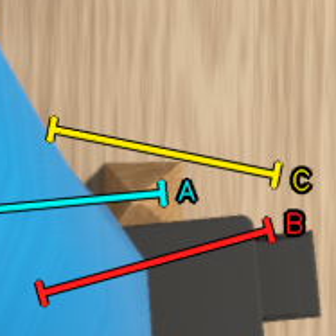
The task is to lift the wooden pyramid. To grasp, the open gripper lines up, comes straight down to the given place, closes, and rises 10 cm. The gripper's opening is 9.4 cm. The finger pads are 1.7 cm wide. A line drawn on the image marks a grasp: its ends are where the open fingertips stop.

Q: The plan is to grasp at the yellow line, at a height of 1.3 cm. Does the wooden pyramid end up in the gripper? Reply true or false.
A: false
